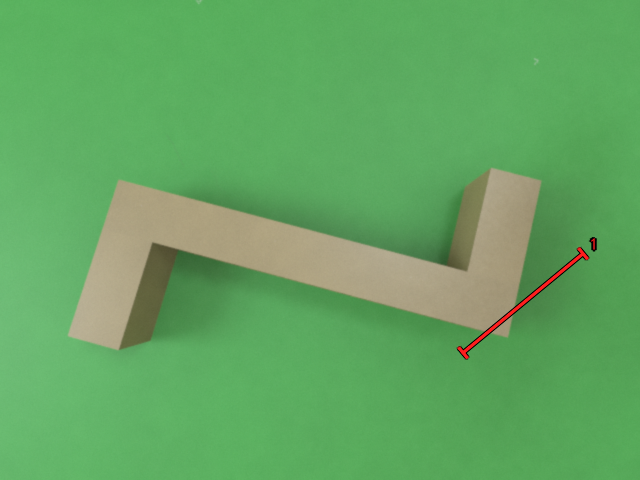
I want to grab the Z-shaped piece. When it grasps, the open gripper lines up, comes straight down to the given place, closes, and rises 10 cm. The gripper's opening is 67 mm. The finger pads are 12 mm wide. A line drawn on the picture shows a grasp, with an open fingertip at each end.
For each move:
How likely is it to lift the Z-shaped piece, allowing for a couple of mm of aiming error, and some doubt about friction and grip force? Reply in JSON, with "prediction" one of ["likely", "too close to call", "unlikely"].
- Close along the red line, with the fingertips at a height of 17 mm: {"prediction": "unlikely"}
